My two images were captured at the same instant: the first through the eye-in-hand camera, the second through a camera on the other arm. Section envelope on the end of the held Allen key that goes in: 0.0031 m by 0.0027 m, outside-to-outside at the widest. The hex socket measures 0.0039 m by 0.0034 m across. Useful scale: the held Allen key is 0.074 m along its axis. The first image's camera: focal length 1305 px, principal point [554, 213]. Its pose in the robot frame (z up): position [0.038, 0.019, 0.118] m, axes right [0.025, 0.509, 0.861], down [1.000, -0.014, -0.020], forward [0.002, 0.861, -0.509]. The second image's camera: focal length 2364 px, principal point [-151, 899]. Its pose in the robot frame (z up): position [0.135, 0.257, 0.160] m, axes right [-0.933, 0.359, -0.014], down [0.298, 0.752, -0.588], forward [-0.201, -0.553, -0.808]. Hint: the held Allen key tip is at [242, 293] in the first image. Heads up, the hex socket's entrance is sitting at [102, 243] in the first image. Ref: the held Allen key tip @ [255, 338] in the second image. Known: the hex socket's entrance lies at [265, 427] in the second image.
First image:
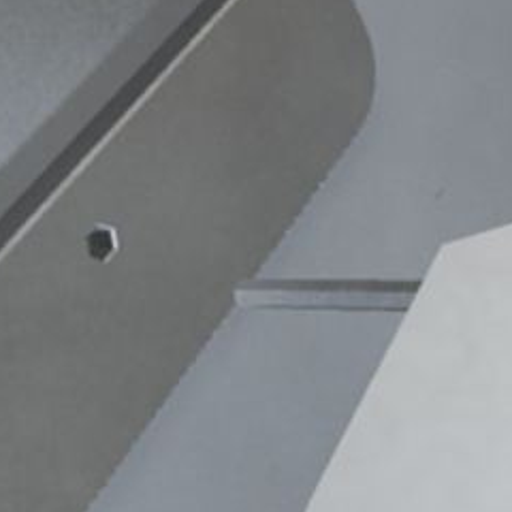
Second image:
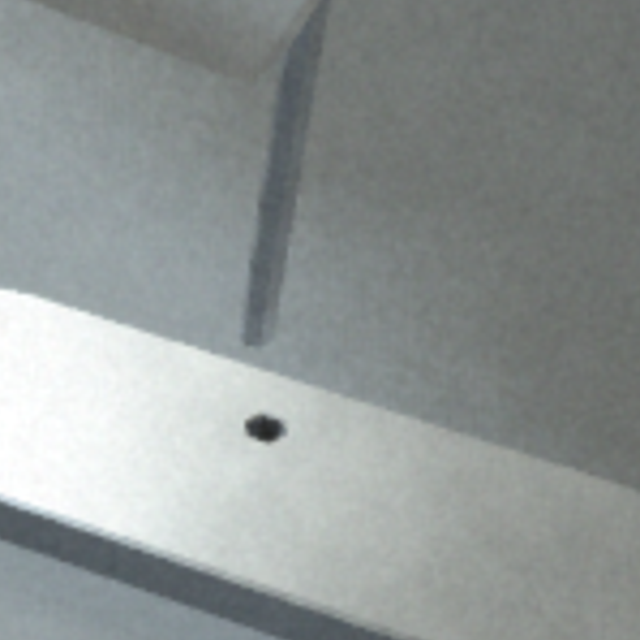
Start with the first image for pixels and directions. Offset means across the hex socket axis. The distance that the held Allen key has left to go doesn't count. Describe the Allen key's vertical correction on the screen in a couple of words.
Move it up
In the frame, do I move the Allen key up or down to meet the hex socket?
up
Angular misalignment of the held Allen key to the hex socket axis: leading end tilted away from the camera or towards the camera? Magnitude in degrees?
0.0°
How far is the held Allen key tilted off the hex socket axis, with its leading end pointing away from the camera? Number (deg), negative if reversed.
0.0
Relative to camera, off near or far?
Far
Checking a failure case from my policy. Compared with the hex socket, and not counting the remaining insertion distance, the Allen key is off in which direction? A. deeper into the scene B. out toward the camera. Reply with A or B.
A
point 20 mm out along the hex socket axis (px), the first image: [239, 241]
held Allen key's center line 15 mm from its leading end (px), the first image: [355, 295]
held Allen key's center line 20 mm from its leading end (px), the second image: [286, 143]
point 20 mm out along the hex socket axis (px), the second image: [295, 255]
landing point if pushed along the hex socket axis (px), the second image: [234, 473]
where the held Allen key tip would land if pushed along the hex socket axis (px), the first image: [135, 291]
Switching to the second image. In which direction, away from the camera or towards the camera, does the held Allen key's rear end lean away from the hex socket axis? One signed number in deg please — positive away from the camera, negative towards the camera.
0.0
